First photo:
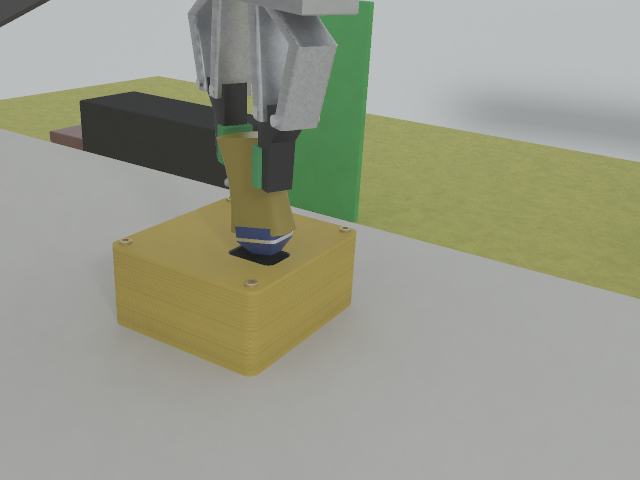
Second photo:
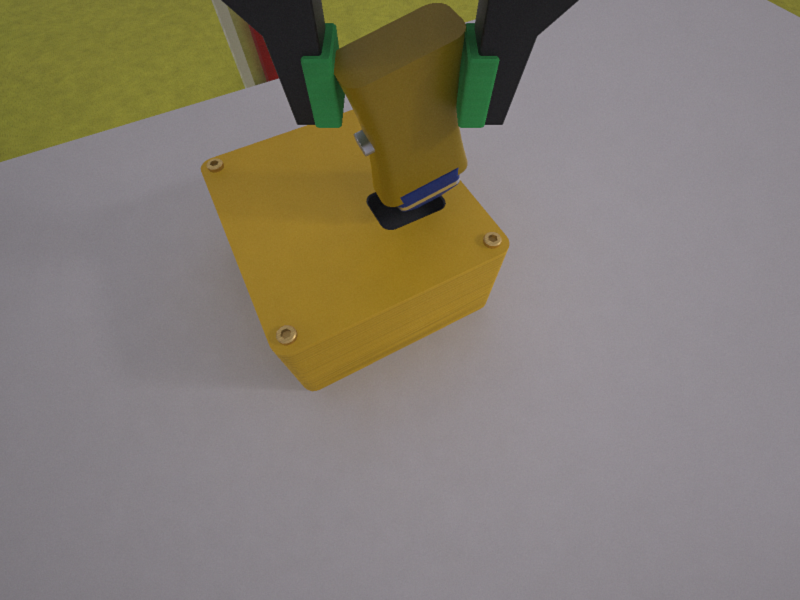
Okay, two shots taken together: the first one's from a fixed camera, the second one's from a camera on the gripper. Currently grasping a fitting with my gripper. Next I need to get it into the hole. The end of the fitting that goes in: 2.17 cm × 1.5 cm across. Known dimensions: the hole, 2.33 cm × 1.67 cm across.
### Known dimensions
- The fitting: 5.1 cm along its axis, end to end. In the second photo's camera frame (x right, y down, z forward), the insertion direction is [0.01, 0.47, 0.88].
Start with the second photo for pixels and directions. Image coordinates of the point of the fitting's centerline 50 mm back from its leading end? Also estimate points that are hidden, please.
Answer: [396, 48]
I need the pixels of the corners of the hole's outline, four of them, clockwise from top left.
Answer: [364, 197], [423, 174], [447, 205], [386, 231]
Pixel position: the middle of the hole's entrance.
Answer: [405, 201]
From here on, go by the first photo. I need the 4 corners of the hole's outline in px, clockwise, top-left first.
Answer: [226, 252], [249, 241], [291, 254], [269, 266]
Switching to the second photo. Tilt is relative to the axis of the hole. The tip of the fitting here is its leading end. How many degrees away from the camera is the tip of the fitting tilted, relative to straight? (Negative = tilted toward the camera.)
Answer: 6°
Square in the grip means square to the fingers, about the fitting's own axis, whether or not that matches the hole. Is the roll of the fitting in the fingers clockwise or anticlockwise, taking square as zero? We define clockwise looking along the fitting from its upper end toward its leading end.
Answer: anticlockwise
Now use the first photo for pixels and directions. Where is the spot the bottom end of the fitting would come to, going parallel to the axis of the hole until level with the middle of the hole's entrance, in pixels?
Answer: [266, 258]
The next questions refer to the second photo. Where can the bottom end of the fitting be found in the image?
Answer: [423, 193]
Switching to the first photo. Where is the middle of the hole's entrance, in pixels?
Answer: [259, 253]
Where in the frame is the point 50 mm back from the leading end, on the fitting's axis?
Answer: [250, 137]
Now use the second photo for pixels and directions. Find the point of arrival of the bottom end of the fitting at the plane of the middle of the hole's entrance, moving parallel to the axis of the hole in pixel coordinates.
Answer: [422, 200]
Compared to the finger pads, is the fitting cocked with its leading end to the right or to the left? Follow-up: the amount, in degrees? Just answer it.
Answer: right, 10°
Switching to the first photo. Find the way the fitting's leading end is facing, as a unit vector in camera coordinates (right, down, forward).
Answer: [0.11, 0.95, 0.29]
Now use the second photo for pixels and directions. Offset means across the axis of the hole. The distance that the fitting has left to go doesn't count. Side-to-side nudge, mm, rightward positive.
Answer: -6 mm
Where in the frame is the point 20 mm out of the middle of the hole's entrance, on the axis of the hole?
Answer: [406, 154]
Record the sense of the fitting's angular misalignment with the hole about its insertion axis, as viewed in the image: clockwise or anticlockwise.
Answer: clockwise
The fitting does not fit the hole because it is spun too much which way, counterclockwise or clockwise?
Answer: clockwise
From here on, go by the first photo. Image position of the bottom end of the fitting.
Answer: [266, 251]
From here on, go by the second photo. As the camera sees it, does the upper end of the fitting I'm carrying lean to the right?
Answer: No
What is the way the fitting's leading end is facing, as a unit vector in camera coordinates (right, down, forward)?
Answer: [0.17, 0.38, 0.91]
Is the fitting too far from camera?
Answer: Yes
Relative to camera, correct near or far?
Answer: Near
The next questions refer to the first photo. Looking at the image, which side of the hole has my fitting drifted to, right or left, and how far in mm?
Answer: Right, 3 mm
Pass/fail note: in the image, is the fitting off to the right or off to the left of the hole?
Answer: Off to the right
